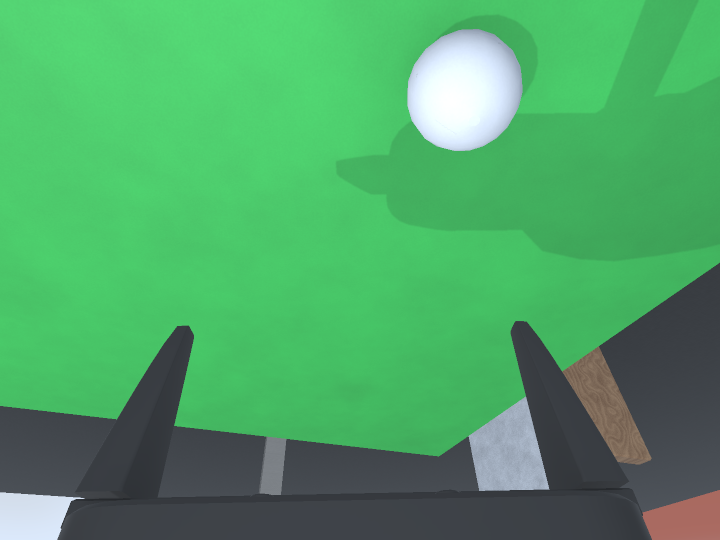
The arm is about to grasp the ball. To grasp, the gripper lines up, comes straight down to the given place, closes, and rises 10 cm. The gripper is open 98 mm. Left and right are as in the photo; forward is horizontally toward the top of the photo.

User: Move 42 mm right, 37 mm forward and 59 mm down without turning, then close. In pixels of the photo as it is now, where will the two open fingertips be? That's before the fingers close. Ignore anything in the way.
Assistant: [329, 116] and [618, 115]

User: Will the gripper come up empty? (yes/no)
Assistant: yes

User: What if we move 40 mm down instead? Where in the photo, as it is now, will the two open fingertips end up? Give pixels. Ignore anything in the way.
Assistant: [219, 239] and [483, 236]

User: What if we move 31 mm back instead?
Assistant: [217, 379] and [489, 375]
